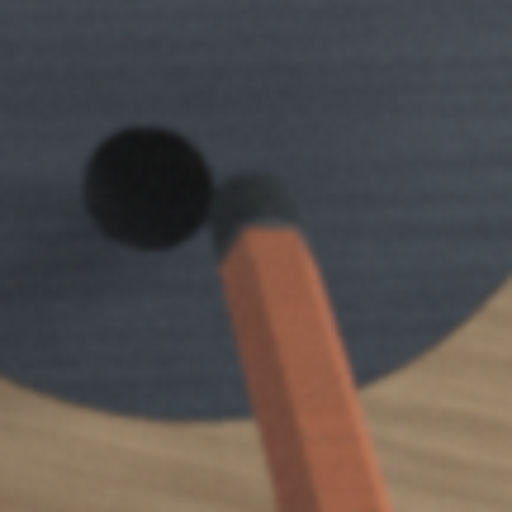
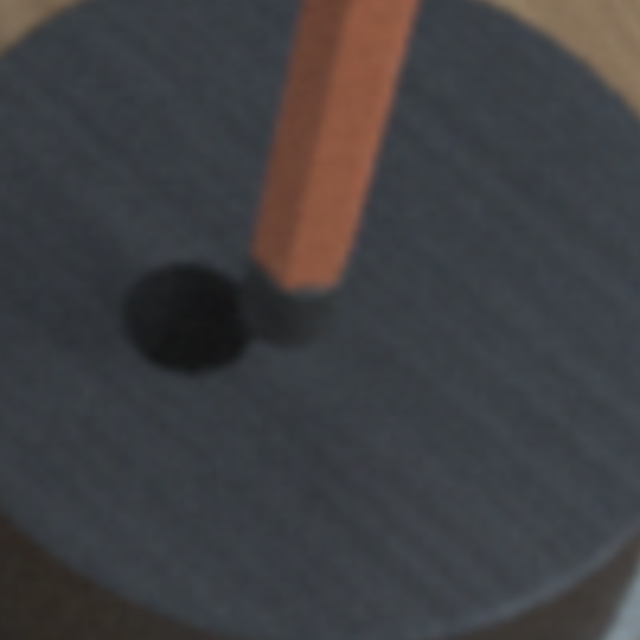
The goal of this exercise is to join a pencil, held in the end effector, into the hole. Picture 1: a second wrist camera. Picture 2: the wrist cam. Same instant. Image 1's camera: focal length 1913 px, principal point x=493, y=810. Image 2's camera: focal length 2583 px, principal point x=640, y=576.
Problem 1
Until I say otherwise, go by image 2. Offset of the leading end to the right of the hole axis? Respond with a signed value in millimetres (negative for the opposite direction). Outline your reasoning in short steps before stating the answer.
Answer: Leading end at x=285, y=313, hole at x=189, y=318
Gap along the axis ≈ 9.9 mm
Pushed straight in, it lands at x=276, y=372
Its miss has a component of 92.8 px to the right
Scale that way ≈ 11.17 px/mm
Offset = 92.8 / 11.17 = 8.3 mm
So: 8.3
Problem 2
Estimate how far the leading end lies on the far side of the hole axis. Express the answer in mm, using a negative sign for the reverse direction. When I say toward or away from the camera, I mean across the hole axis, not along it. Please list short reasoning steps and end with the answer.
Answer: Image 2: leading end at x=285, y=313, hole at x=189, y=318
Image 1: leading end at x=252, y=211, hole at x=148, y=189
Let g be the gap along the axis, d the offset away from image 2's camera, and s the offset to the right in image 2
s ≈ 8.3 mm
In image 2 it looks 1.4 mm out along the axis: 0.54 g + 0.84 d - 0.03 s = 1.4
In image 1 it looks 1.7 mm out along the axis: 0.38 g - 0.69 d - 0.62 s = 1.7
Solving: g = 10.0 mm, d = -4.4 mm
So: -4.4
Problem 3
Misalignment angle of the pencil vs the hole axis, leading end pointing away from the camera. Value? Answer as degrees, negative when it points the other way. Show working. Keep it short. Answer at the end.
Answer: If it were straight, the pencil would be seen about 33° from end-on
It's seen about 30° from end-on
Its back end leans 33 - 30 = 3° nearer to the camera, so its leading end points further from the camera
So: 3
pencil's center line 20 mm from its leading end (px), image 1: x=281, y=317
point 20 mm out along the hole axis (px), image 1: x=151, y=283
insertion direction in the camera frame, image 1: [-0.15, -0.64, 0.75]
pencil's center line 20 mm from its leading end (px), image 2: x=313, y=193
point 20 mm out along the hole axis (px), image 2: x=202, y=191
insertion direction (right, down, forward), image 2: [-0.21, 0.45, 0.87]
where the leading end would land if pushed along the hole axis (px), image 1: x=247, y=168
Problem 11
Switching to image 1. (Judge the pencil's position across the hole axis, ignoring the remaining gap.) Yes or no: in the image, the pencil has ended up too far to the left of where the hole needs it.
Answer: No
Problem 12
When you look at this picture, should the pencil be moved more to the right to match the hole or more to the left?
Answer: left
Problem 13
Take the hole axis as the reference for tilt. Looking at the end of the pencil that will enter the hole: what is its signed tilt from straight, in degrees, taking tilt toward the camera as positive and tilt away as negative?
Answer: 2°
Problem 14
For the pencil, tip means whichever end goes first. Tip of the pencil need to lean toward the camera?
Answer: No
